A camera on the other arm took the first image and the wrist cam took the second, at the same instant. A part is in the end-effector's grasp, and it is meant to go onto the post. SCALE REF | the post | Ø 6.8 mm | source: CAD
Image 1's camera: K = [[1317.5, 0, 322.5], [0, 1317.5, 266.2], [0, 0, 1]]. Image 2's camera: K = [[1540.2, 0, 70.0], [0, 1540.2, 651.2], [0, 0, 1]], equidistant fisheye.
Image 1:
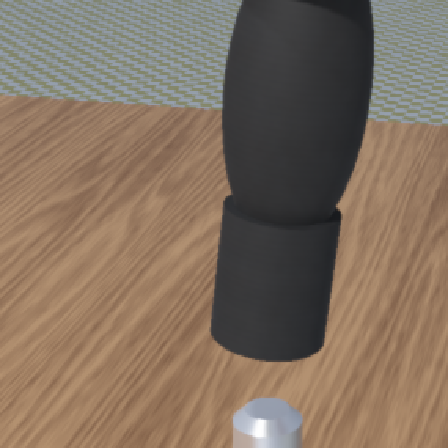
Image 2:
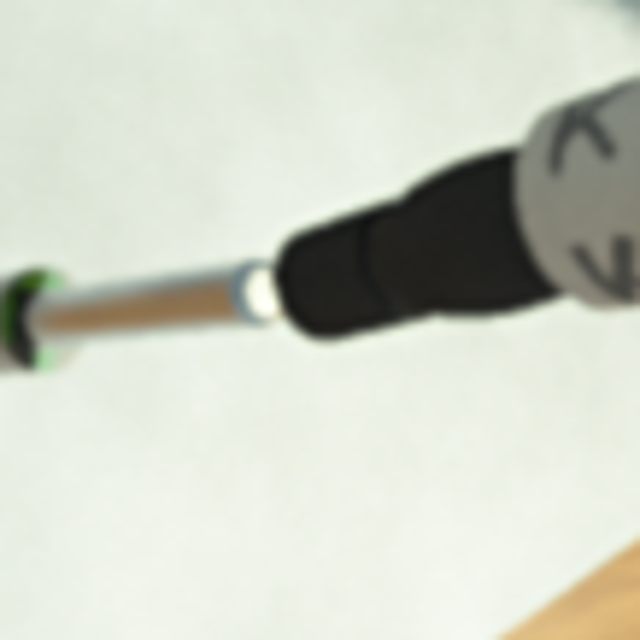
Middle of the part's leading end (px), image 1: [267, 337]
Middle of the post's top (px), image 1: [267, 408]
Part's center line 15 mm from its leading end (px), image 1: [285, 187]
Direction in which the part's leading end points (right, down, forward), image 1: [-0.13, 0.92, 0.36]
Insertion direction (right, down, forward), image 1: [-0.01, 0.92, 0.40]
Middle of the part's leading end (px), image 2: [318, 285]
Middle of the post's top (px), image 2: [266, 292]
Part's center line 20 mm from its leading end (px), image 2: [462, 243]
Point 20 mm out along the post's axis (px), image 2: [412, 276]
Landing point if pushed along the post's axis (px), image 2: [266, 291]
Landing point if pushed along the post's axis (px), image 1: [267, 408]
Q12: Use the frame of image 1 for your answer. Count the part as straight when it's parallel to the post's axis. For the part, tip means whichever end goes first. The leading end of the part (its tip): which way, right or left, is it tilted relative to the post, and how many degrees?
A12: Left, 7°
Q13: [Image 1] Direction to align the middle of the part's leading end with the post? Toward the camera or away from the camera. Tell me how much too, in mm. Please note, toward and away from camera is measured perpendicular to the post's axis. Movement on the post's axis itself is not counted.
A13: 0.0 mm
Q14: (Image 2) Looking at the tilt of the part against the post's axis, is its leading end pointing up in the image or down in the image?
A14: Down
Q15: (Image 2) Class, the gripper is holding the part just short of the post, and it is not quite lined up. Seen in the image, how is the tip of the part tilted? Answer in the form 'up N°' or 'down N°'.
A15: down 6°
